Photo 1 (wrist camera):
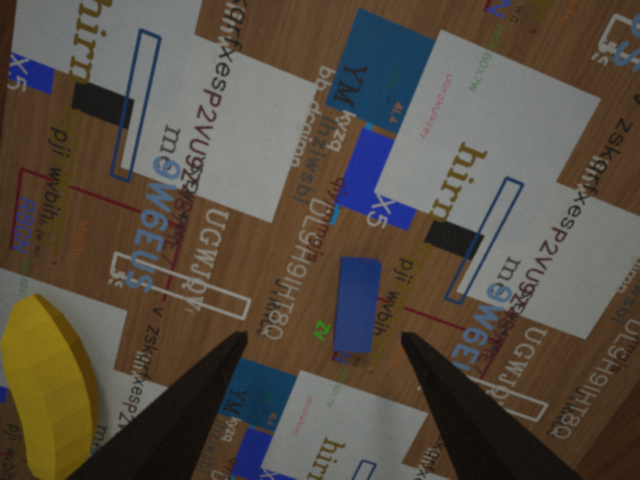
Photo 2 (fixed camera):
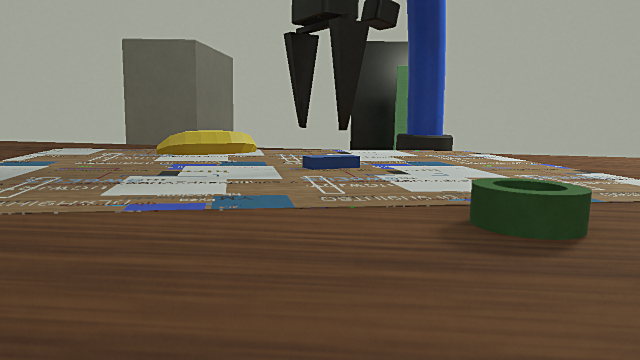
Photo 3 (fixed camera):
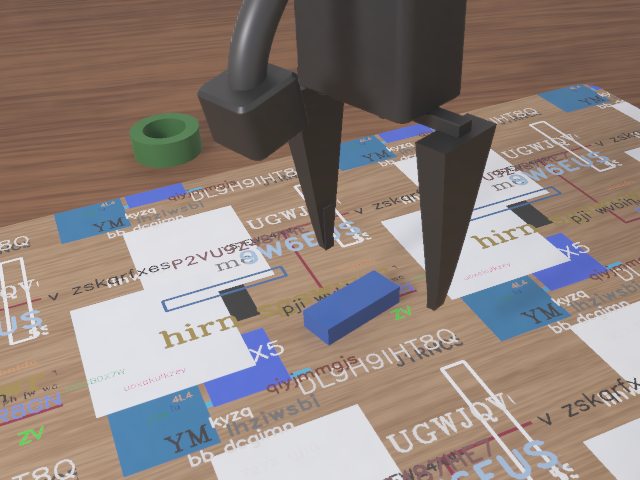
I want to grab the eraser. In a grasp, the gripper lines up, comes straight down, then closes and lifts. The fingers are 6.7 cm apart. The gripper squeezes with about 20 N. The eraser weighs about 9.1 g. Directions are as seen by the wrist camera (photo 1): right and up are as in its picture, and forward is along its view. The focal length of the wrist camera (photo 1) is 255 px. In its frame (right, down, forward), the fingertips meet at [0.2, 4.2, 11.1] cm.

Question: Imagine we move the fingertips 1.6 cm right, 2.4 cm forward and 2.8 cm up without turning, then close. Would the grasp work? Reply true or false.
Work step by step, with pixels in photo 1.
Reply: Open fingertips: [290, 266] and [416, 266]
Their height above the table: 0.6 cm
Way in: clear.
The fingers overlap it by 0.5 cm from their tips.
Width at the pads: 1.9 cm
Once gripped, the pads press on it head-on.
Weight: about 9.1 g
Center of mass: [355, 304], 2.2 cm horizontally from the middle of where it's gripped
The pads can hold that.
Answer: true

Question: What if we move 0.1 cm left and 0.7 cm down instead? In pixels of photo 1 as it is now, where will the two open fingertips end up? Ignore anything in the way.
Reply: [245, 353] and [398, 353]

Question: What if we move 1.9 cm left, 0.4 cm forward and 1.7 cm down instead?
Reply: [207, 370] and [355, 371]

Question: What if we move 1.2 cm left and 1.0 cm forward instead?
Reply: [229, 328] and [369, 328]
